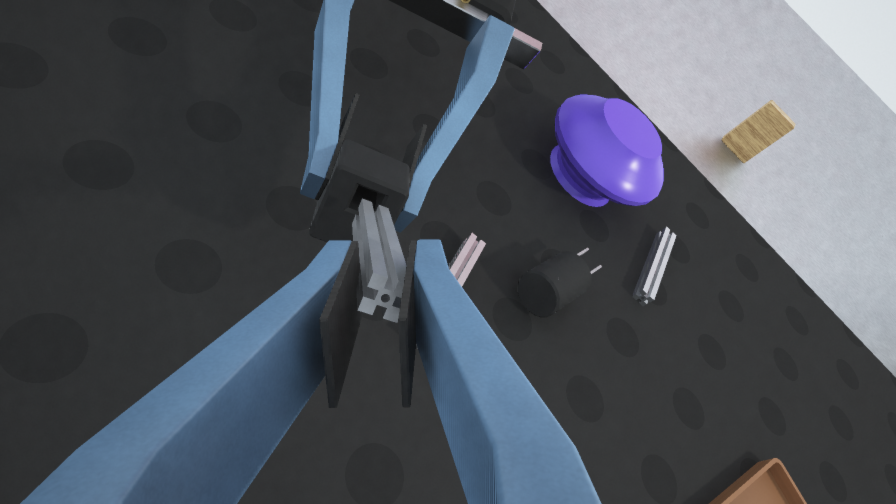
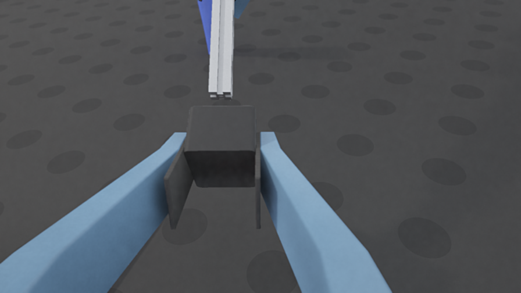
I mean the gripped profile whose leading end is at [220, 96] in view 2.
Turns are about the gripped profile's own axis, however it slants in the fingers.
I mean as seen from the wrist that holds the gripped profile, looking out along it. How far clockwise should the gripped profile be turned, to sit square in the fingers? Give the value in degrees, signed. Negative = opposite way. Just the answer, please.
-24.1

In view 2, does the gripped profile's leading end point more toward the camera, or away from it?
Toward

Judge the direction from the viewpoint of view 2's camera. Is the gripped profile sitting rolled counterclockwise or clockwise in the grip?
Counterclockwise

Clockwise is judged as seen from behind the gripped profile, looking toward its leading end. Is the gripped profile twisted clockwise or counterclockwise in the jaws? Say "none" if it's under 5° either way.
Clockwise

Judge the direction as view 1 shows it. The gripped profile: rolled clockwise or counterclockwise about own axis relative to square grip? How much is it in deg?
Clockwise, 24.1°
